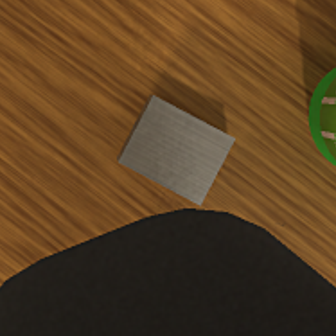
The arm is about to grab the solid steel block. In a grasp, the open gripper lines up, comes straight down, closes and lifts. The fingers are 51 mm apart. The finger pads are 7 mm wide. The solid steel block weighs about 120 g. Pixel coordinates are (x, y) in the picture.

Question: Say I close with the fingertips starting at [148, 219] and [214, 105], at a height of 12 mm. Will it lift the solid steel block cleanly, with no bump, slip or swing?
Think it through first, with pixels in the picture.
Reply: Way in: clear.
The fingers overlap it by 3 mm from their tips.
Width at the pads: 28 mm
Once gripped, the pads press on it head-on.
Weight: about 120 g
Center of mass: [174, 148], 4 mm horizontally from the middle of where it's gripped
The pads can hold that.
Answer: Yes
